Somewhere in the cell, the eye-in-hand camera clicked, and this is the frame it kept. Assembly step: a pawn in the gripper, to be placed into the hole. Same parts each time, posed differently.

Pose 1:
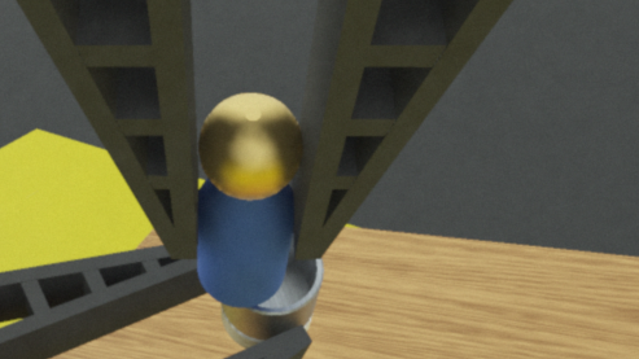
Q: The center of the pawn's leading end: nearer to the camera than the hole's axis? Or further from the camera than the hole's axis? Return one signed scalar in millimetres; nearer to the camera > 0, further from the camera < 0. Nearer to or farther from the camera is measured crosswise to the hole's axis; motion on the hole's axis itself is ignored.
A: 3
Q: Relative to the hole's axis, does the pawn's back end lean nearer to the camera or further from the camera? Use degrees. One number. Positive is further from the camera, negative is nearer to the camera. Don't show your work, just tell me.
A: 0

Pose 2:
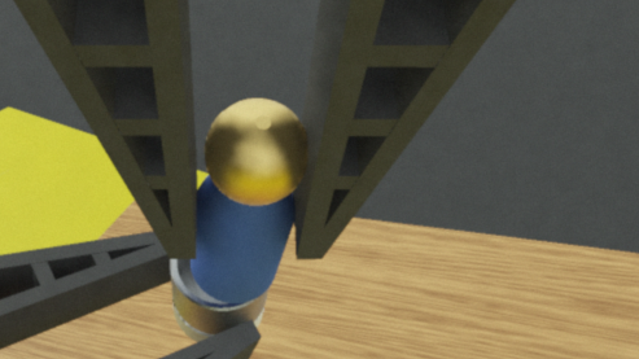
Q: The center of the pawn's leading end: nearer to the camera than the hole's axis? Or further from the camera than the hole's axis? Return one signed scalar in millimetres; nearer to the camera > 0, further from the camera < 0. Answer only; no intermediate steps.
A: 2
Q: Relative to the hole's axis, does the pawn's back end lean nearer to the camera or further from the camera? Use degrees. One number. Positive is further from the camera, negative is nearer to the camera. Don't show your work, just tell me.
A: -1
